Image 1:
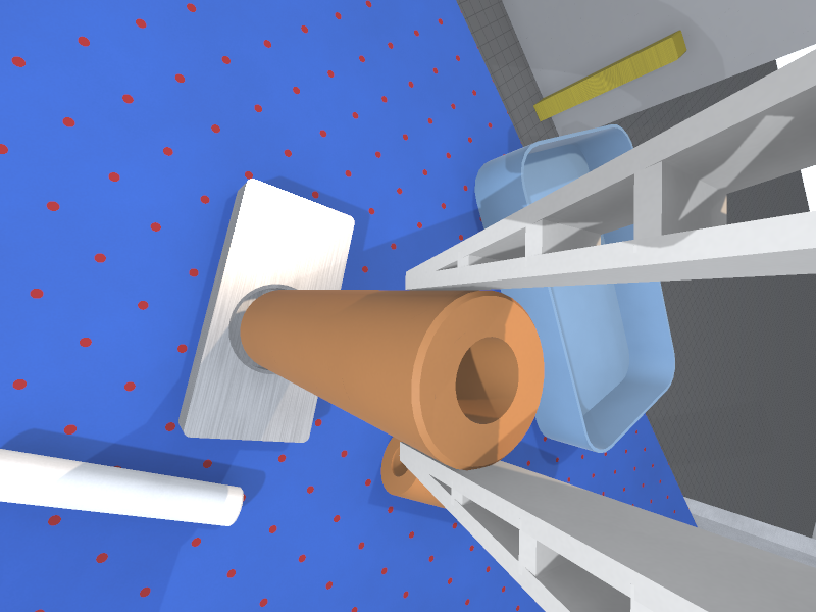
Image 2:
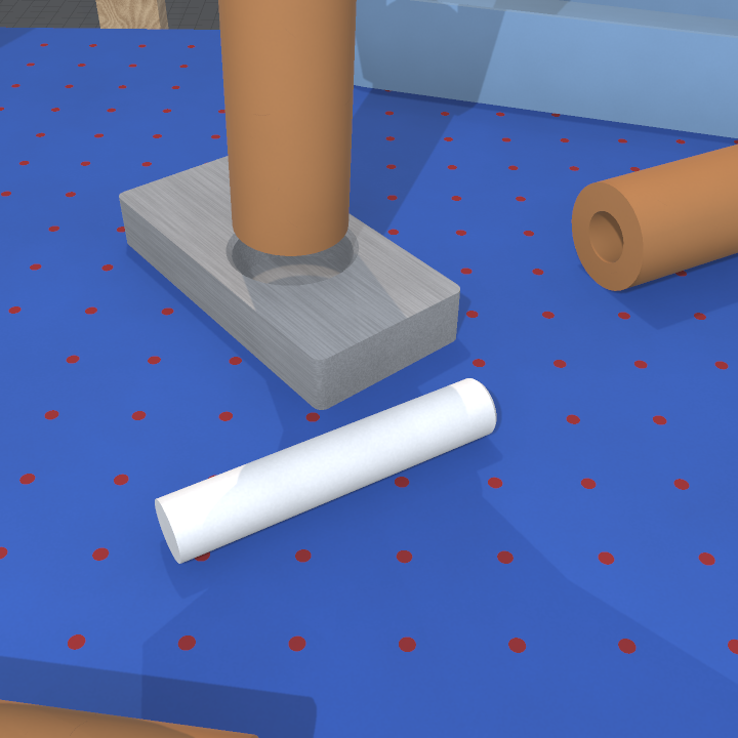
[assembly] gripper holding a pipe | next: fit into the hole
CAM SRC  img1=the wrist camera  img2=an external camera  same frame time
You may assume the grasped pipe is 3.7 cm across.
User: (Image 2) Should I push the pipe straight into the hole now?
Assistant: Yes. It's lined up and straight, so guide it straight in.
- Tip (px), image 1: [282, 329]
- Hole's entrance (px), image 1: [277, 329]
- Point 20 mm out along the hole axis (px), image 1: [291, 330]
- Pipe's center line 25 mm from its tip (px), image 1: [301, 334]
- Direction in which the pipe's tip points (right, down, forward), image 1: [-0.58, -0.02, 0.82]
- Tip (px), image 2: [290, 222]
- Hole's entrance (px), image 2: [292, 247]
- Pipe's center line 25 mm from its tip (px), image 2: [289, 152]
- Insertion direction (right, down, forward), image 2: [-0.01, 0.76, 0.64]
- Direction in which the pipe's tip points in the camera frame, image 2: [-0.04, 0.75, 0.66]
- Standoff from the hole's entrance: 10 mm
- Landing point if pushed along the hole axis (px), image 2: [291, 247]
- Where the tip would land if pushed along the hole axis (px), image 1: [276, 329]
